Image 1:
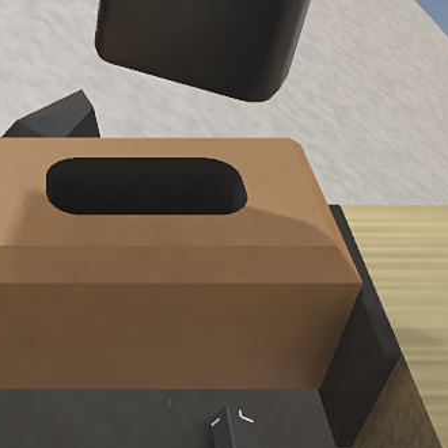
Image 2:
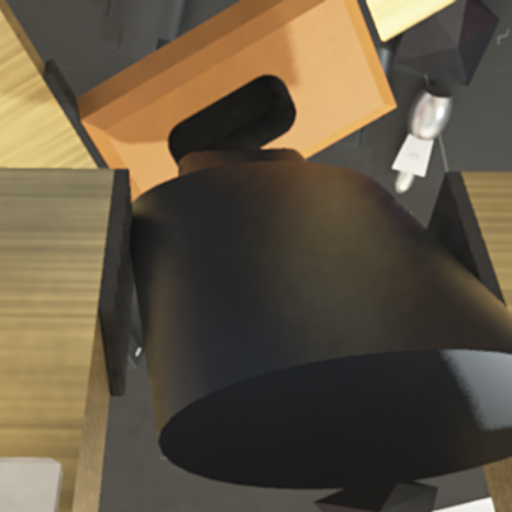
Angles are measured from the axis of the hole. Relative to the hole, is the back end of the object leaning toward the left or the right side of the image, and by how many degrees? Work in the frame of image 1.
Toward the right side, 3 degrees
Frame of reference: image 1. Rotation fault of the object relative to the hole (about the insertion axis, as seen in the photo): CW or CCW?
CW
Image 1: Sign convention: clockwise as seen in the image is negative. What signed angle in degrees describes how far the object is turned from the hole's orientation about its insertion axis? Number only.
-27
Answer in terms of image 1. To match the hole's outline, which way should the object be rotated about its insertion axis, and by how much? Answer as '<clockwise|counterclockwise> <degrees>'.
counterclockwise 27
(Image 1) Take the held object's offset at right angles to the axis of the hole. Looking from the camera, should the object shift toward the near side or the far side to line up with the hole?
Near side
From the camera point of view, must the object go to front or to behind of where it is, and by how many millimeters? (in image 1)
To front, 2.5 mm
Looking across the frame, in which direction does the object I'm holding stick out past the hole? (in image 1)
To the right.
